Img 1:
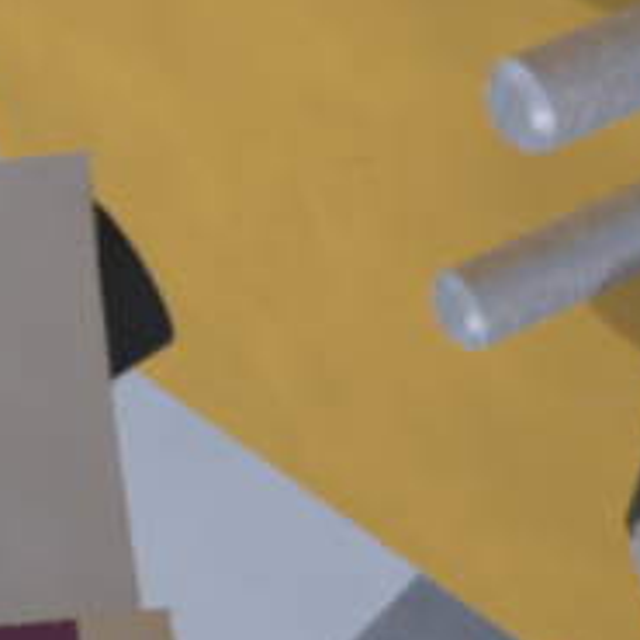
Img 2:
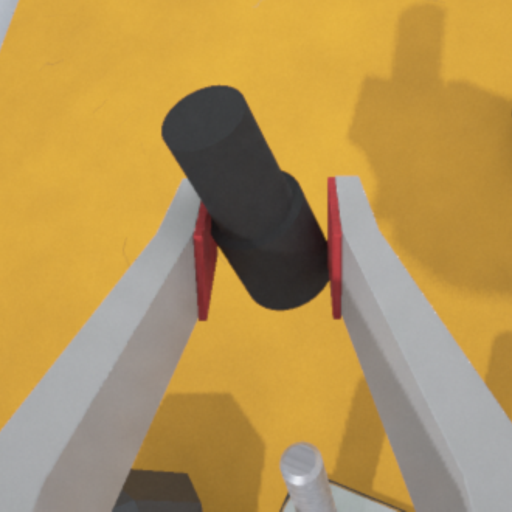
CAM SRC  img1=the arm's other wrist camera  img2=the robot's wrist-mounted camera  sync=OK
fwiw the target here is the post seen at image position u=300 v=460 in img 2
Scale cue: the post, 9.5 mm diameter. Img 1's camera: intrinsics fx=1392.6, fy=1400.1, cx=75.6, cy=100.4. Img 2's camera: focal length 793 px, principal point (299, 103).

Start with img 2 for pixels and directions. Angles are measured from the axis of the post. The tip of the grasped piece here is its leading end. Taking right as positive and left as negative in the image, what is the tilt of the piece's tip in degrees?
9.7°
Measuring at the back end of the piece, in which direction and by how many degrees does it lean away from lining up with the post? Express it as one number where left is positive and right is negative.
+9.7°
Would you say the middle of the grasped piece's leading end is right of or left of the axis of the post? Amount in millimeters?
9.4 mm right
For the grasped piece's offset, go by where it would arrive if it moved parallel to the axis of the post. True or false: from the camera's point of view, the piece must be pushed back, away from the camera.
False
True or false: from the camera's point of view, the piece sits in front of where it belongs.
False
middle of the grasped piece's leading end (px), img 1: (128, 268)
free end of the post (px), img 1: (449, 315)
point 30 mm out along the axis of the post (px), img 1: (213, 424)
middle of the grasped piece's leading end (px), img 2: (289, 270)
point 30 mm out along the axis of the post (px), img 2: (278, 393)
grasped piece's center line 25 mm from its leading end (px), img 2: (251, 202)
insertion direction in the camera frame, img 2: [0.14, 0.73, 0.66]
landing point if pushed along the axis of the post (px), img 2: (304, 328)
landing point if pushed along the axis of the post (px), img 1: (293, 199)
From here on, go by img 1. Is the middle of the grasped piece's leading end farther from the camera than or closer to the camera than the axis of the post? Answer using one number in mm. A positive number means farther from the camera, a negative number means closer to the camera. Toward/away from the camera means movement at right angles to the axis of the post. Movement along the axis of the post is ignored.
26.1
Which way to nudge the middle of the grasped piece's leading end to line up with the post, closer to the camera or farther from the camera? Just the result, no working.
closer
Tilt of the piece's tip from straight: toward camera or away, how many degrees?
Toward, 5.2°
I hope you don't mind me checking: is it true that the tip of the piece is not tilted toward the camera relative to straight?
No
